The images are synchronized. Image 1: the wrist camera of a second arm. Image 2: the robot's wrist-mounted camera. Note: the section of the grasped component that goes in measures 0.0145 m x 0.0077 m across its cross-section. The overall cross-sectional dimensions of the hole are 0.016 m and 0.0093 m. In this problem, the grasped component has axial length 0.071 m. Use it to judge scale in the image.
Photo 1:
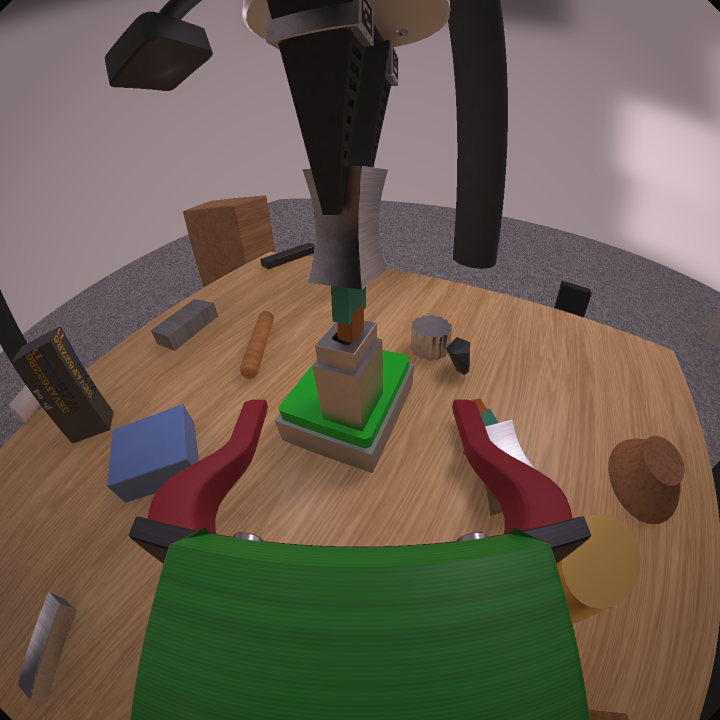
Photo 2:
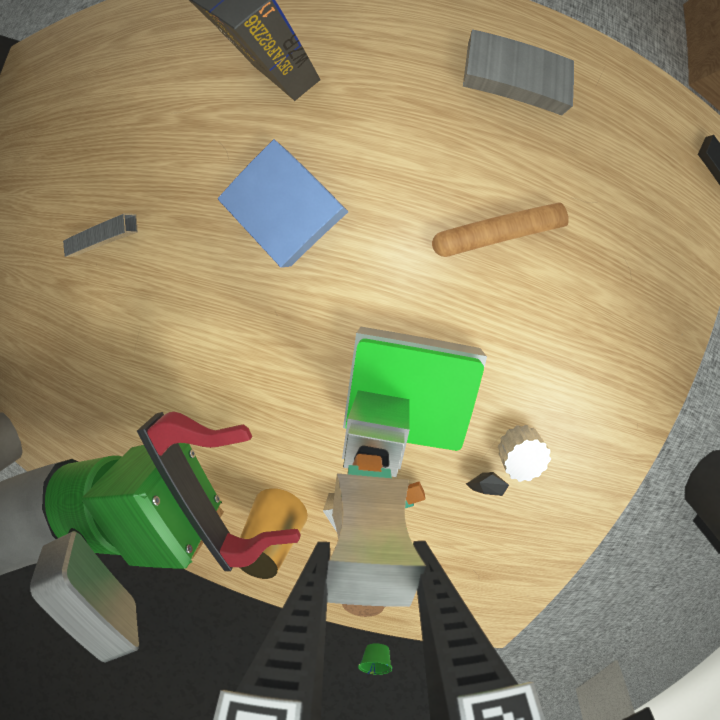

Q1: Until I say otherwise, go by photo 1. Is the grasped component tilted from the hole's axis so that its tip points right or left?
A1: left
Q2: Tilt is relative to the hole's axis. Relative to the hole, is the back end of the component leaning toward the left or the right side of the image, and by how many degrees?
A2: Toward the right side, 3 degrees
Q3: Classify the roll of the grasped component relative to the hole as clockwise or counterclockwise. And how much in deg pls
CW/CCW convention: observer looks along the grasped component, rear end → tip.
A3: counterclockwise, 1°
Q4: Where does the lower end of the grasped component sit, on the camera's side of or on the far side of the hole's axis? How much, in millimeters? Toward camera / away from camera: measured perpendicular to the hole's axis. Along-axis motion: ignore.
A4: camera's side, 3 mm
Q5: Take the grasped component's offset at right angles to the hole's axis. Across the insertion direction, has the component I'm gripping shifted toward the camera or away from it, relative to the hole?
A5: It has shifted toward the camera.
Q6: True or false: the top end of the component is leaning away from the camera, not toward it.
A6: True
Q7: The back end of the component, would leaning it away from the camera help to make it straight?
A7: No
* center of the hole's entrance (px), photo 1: (346, 333)
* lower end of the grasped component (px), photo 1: (350, 334)
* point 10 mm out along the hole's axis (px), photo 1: (345, 314)
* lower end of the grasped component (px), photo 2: (368, 461)
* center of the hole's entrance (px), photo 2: (372, 456)
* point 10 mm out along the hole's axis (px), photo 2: (370, 468)
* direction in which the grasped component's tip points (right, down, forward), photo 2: [0.00, -0.33, 0.94]
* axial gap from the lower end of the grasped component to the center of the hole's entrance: 1 mm
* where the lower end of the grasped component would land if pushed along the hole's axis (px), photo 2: (368, 460)
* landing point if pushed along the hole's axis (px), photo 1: (350, 336)
